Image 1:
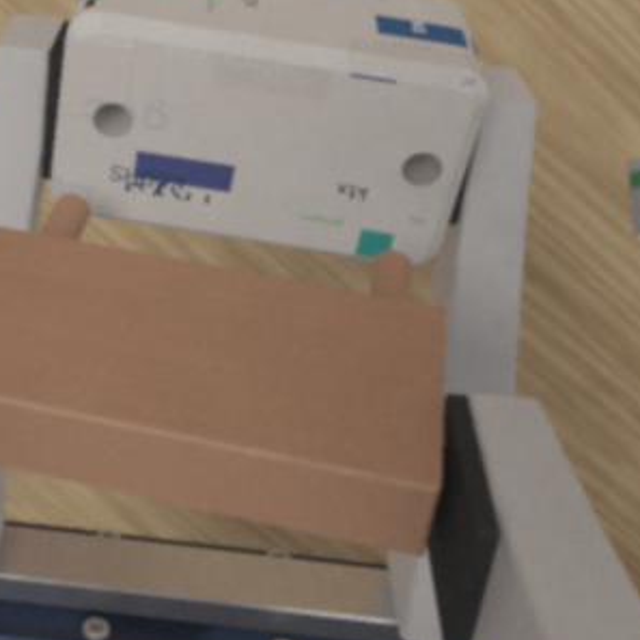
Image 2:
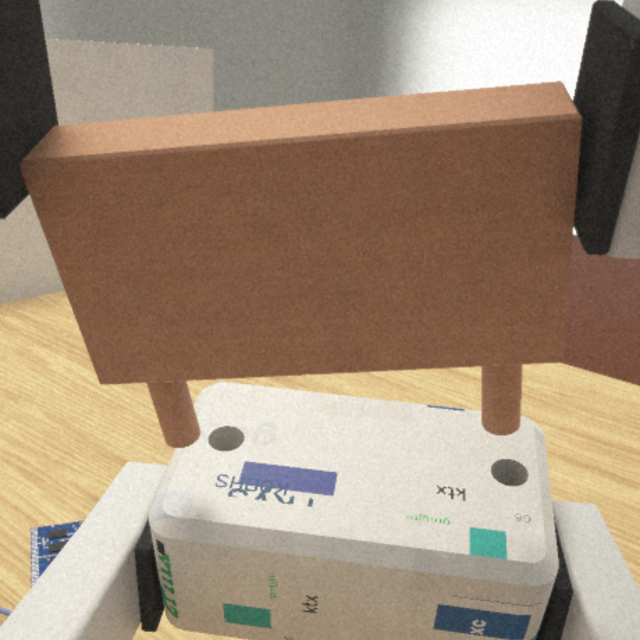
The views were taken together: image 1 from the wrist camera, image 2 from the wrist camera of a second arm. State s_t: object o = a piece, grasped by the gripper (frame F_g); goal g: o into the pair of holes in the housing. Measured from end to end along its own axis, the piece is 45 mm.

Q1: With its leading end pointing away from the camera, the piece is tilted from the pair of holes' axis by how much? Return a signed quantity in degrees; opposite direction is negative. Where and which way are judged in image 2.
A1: -1
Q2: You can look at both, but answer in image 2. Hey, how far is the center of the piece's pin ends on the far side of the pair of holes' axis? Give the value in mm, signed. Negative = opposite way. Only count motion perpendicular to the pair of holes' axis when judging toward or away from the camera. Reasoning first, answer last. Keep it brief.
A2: Image 2: leading end at (338, 432), pair of holes at (365, 455)
Image 1: leading end at (230, 234), pair of holes at (267, 145)
Let g be the gap along the axis, d the offset away from image 2's camera, and s the offset to the right in image 2
s ≈ -4.2 mm
In image 2 it looks 2.9 mm out along the axis: 0.7 g + 0.71 d + 0.02 s = 2.9
In image 1 it looks 12.4 mm out along the axis: 0.52 g - 0.85 d + 0.09 s = 12.4
Solving: g = 12.0 mm, d = -7.7 mm
Answer: -7.7
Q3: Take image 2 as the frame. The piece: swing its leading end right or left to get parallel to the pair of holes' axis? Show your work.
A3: Leading end at (338, 432)
30 mm back along its center line: (311, 245)
If it were straight, that would be at (346, 247)
The difference has a component of 35.6 px left
At about 8.49 px/mm, that's 35.6 / 8.49 = 4.2 mm
Its rear end leans asin(4.2 / 30) = 8° that way, so its leading end points right
Answer: Left
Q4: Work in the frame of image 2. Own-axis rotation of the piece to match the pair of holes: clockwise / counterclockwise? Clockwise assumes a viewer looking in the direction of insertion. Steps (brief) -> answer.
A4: Across its leading end, its midline runs from (166, 439) to (519, 425)
Matched to the pair of holes, that would run from (170, 430) to (520, 434)
So it's rolled about 4° counterclockwise
Answer: Clockwise
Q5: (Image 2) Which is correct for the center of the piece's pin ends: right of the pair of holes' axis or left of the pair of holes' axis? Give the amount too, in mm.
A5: 4.2 mm left
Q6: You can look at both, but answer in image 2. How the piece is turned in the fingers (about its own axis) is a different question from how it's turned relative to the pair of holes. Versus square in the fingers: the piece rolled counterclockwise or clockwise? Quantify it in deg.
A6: 0°
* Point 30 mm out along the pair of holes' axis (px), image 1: (265, 273)
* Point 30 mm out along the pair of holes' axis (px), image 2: (377, 297)
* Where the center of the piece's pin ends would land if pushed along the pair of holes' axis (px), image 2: (336, 490)
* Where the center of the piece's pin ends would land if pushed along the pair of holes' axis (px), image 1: (233, 186)
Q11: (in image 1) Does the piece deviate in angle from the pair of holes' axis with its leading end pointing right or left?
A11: Right
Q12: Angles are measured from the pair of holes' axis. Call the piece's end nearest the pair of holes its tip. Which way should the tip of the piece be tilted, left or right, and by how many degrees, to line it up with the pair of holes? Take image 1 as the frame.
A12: Left, 8 degrees
